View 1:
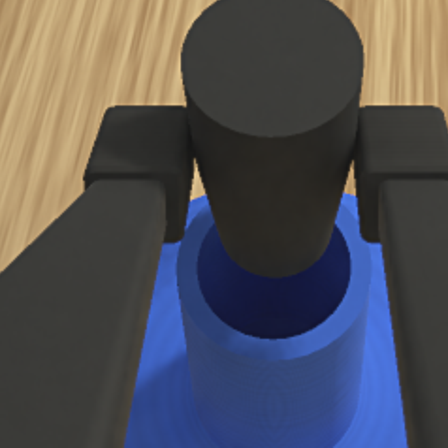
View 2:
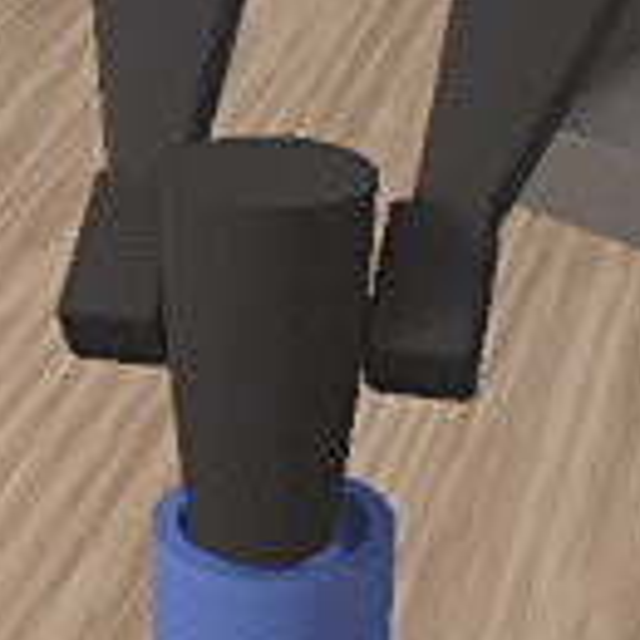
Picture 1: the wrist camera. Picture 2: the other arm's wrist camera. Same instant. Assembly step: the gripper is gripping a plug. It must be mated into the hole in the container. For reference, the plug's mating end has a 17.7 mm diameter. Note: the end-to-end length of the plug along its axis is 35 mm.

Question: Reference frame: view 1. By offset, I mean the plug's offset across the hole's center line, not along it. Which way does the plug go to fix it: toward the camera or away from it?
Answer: Toward the camera, 4.6 mm.
